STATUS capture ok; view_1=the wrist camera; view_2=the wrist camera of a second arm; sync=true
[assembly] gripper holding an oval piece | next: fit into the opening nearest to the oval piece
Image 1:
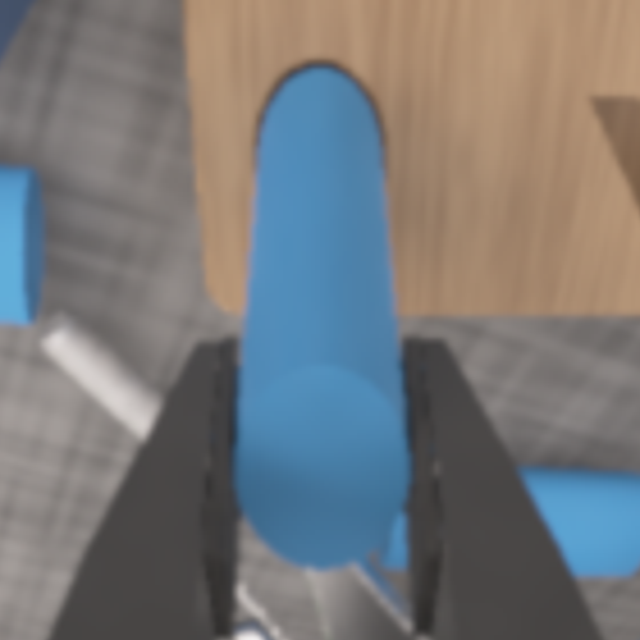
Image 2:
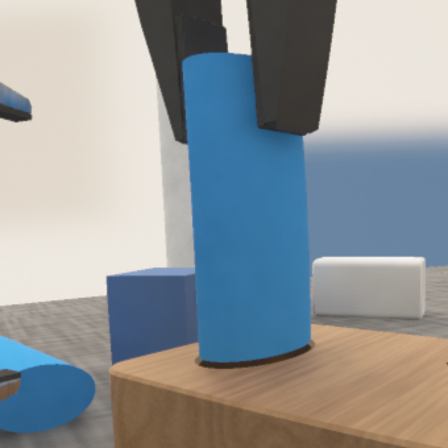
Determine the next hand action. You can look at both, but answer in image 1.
It's lined up and straight, so push it straight in.
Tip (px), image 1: (320, 166)
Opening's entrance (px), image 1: (319, 161)
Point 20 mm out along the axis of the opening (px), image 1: (320, 234)
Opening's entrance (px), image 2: (258, 351)
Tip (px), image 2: (258, 346)
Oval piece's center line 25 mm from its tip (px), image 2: (254, 240)
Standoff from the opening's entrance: 1.2 mm
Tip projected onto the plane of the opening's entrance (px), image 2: (258, 351)
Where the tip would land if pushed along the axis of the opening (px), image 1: (319, 162)
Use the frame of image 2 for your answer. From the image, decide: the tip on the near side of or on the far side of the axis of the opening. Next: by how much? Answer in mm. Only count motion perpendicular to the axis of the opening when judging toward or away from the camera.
0.1 mm to the near side
